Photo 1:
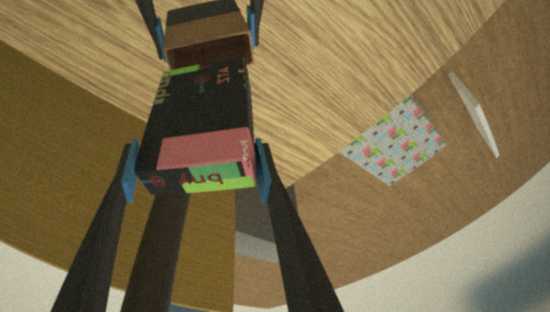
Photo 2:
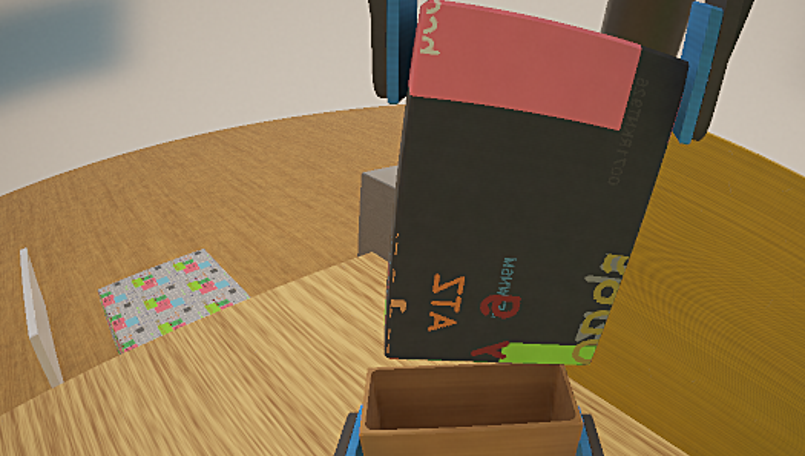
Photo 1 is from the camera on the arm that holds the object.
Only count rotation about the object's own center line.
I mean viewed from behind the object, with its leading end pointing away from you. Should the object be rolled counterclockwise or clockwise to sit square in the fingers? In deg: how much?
clockwise, 16°
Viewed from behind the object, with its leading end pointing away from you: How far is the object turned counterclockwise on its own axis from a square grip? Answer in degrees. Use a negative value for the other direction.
16
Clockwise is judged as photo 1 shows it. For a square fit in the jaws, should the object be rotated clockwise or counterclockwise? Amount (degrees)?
clockwise, 16°
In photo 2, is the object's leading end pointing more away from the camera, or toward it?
away
